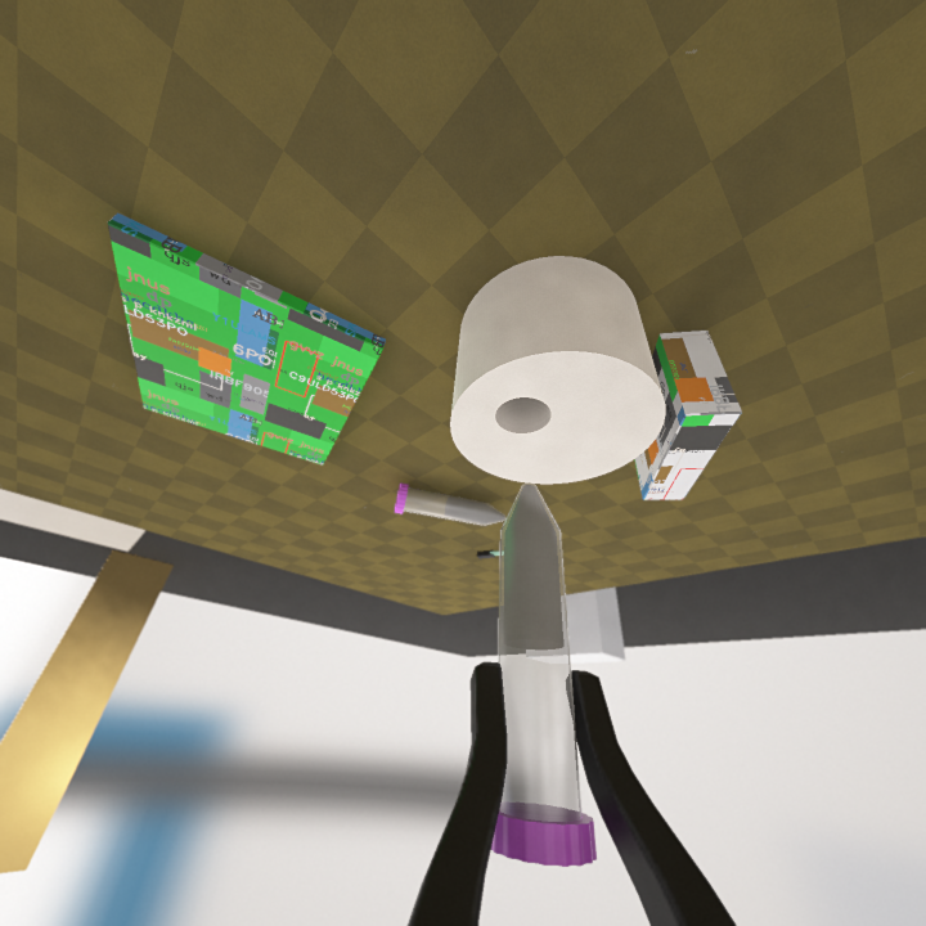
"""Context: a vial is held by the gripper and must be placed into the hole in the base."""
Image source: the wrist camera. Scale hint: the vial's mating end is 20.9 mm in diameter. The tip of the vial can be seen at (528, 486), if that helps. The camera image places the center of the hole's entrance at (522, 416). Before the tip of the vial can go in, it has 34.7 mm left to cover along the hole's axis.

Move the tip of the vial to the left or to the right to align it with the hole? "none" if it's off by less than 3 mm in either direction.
none
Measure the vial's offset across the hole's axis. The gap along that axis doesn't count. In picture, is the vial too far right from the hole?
Yes
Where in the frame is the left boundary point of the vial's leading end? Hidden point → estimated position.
(521, 486)
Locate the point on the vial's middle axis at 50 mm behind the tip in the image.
(532, 628)
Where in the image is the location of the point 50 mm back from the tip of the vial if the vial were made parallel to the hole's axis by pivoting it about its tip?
(532, 628)
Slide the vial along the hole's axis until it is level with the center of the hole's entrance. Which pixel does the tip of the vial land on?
(526, 415)
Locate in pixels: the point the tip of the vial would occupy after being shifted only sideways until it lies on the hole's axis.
(524, 487)
